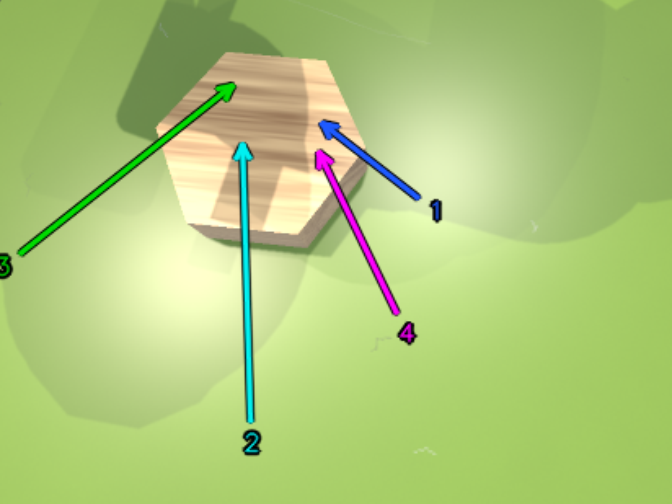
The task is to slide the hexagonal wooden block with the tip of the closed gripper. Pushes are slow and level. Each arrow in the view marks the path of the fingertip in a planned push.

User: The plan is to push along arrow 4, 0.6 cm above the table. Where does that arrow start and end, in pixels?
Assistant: From [396, 312] to [319, 152]

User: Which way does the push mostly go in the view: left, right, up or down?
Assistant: up

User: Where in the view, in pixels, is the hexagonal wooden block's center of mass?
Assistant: [266, 148]

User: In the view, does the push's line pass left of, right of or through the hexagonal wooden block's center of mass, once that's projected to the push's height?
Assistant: Right of it

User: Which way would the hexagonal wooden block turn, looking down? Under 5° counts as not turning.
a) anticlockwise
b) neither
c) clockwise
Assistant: a
